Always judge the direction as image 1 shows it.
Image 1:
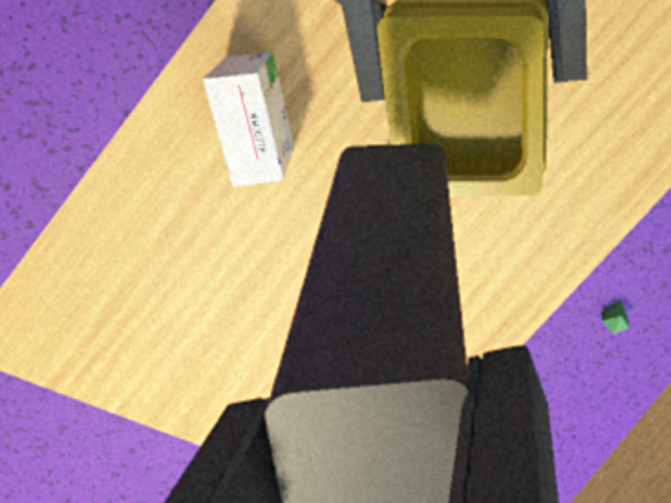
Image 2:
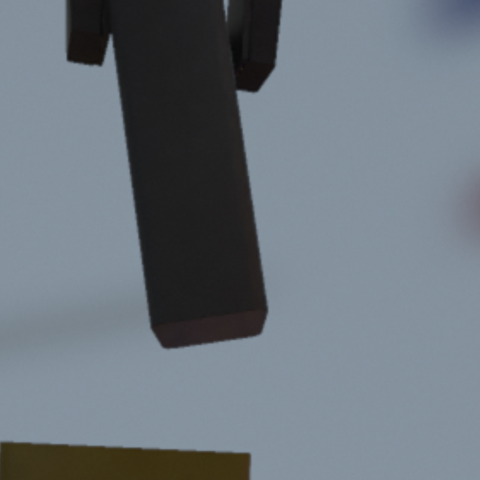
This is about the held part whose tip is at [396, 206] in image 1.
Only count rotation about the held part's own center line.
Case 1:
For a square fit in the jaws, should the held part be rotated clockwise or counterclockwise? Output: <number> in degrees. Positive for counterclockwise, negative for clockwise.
18
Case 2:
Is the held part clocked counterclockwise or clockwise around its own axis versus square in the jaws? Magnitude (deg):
18 degrees clockwise
